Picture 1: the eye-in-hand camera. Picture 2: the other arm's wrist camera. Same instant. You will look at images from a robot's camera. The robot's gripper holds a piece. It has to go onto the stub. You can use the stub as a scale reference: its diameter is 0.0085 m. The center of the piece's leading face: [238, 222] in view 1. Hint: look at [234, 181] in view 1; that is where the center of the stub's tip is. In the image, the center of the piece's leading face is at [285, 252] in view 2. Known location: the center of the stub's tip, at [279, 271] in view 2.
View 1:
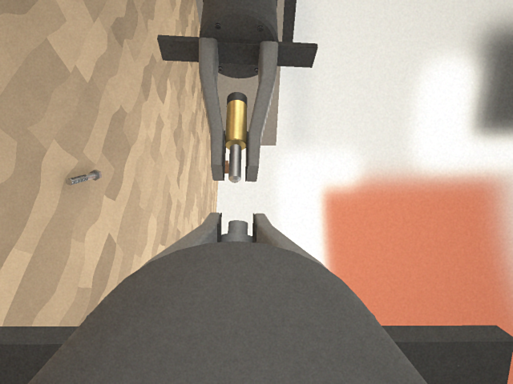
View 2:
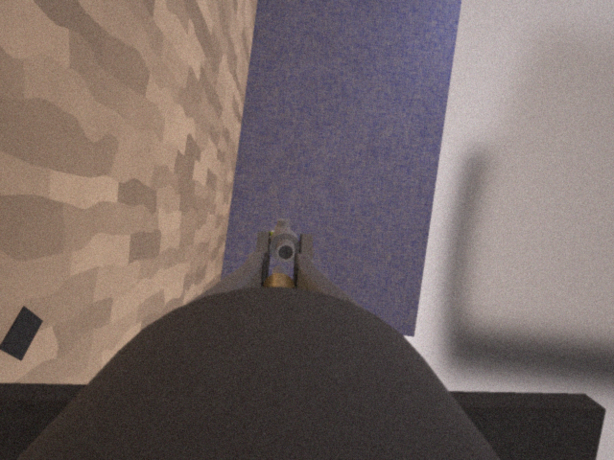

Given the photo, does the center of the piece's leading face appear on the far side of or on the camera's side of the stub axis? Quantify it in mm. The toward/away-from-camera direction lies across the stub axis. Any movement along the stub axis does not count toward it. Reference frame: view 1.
far side, 5 mm
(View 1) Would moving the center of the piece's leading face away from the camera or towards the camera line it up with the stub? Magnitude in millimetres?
towards, 5 mm
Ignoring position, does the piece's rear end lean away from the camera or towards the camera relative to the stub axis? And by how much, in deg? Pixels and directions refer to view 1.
away, 5°
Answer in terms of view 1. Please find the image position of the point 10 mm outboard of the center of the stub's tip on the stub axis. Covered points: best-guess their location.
[234, 194]
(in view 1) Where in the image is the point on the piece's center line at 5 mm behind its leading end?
[237, 230]
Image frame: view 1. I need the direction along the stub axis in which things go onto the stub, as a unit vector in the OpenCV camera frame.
[0.00, -0.90, 0.45]
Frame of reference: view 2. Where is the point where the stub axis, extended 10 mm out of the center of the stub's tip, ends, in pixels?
[280, 266]
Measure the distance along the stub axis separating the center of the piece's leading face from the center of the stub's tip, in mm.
27 mm
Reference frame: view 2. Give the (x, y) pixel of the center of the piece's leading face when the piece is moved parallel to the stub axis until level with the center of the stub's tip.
[285, 263]
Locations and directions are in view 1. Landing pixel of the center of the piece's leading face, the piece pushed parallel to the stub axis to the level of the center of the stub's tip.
[239, 184]
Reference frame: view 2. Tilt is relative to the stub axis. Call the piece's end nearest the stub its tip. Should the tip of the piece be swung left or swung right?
It should be swung left.
